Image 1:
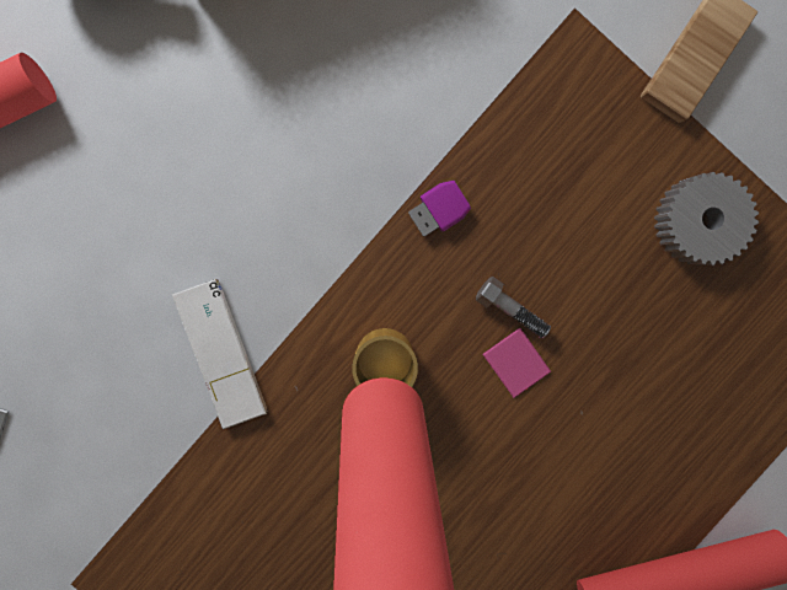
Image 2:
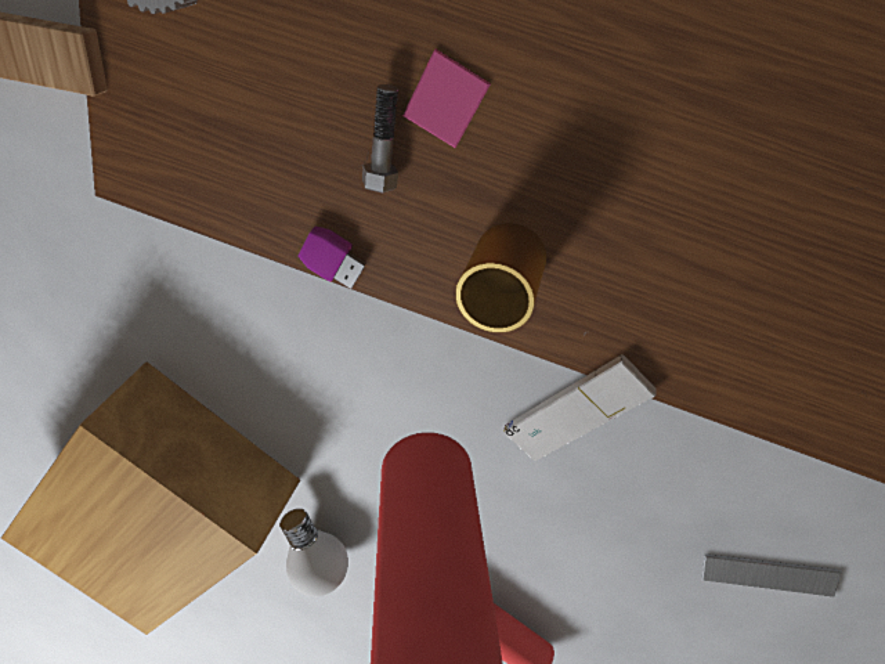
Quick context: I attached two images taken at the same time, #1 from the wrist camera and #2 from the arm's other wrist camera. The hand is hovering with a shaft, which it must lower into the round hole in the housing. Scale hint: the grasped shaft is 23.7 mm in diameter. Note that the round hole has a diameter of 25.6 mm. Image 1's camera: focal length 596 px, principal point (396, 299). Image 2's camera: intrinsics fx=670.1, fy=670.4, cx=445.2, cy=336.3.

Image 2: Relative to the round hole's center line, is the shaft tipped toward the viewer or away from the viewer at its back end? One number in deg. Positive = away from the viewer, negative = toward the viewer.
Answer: -16
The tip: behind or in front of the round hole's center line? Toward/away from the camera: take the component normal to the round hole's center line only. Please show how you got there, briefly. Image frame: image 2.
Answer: Tip at (426, 471), round hole at (494, 299)
Gap along the axis ≈ 87.6 mm
Pushed straight in, it lands at (492, 301)
Its miss has a component of 2.9 px away from the viewer
Scale that way ≈ 2.31 px/mm
Offset = 2.9 / 2.31 = 1.3 mm
Answer: behind
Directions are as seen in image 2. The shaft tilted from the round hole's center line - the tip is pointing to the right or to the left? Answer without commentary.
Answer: left
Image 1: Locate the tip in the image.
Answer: (383, 413)
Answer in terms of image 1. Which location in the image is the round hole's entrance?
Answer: (384, 368)
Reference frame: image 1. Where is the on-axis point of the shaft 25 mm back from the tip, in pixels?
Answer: (386, 469)
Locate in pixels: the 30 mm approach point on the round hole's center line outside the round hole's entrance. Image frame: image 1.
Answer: (385, 380)
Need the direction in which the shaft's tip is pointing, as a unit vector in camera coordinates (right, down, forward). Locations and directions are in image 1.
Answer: [-0.05, -0.40, 0.92]
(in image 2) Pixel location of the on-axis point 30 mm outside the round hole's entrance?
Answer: (476, 344)
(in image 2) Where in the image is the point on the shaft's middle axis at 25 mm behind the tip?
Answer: (429, 535)
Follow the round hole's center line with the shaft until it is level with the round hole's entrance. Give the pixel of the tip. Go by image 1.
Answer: (383, 366)
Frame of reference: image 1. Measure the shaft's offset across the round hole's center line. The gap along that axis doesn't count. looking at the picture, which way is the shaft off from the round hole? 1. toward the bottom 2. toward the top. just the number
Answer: 2
